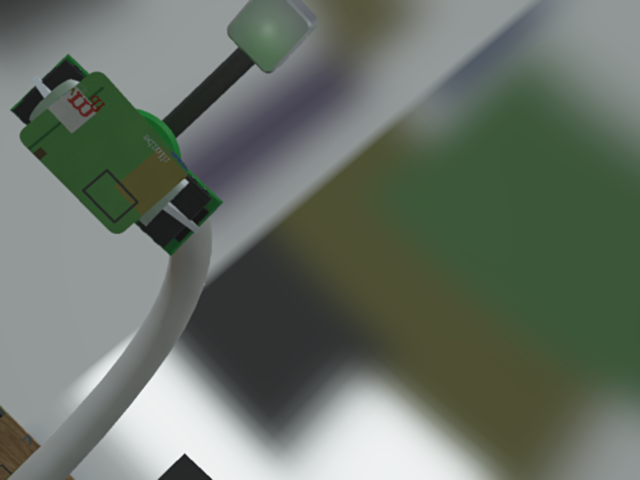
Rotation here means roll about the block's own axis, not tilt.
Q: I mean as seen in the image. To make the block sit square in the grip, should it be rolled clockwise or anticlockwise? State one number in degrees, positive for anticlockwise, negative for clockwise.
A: +4.0
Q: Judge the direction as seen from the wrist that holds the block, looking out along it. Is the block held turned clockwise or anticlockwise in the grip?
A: anticlockwise
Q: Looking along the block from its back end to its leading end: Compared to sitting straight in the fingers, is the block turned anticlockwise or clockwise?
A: anticlockwise
